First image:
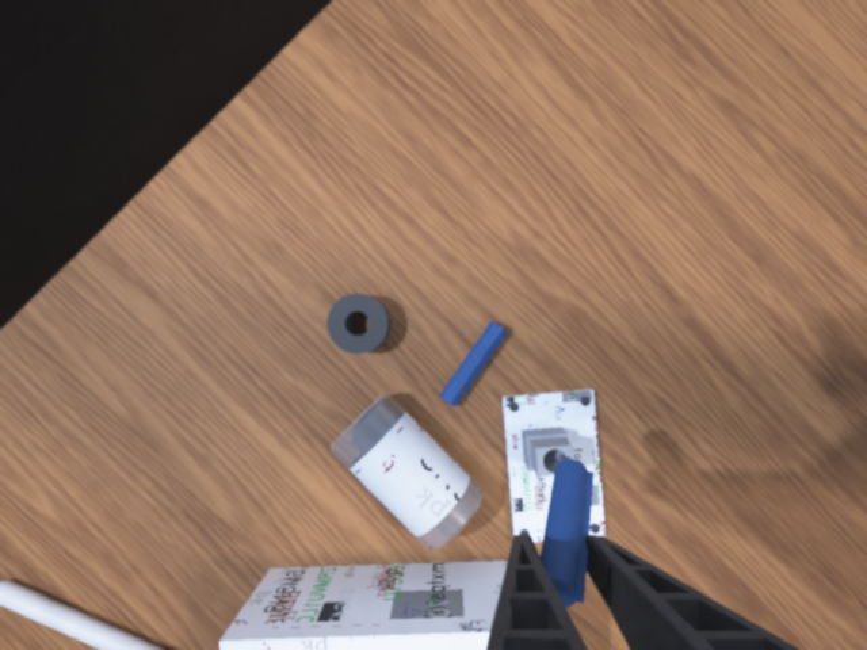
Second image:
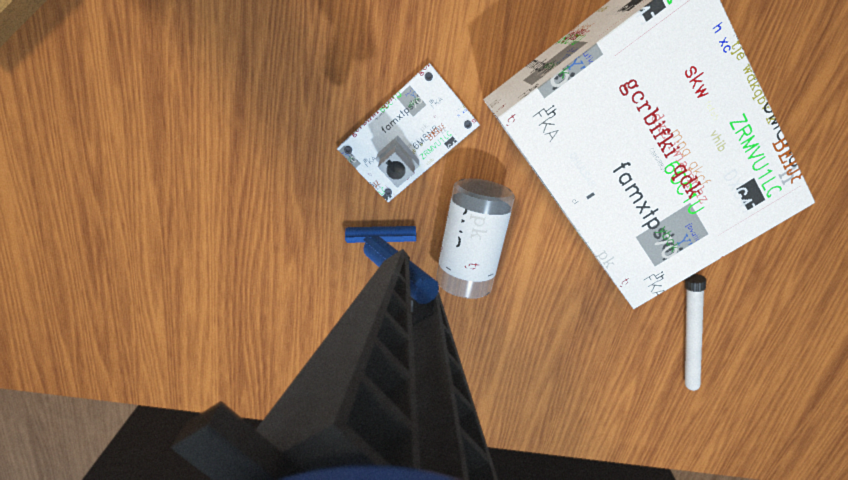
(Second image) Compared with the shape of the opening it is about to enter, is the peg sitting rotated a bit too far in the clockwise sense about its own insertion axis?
Yes
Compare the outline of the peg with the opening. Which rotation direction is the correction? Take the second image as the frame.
Counterclockwise
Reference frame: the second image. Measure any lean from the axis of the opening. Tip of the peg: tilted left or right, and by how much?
Left by 29.6°
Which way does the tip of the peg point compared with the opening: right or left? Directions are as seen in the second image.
Left
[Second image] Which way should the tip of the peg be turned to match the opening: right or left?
Right
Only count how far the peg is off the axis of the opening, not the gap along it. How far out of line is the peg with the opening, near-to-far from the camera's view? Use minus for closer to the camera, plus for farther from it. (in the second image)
+18.2 mm
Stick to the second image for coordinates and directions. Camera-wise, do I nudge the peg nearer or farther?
nearer
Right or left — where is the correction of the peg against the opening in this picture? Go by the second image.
Right
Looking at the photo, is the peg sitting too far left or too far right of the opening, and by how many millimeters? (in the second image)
Too far left, 3.3 mm
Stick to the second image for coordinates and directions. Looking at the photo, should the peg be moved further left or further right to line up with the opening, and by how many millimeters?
Further right, 3.3 mm
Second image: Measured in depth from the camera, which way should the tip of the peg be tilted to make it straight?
Toward the camera
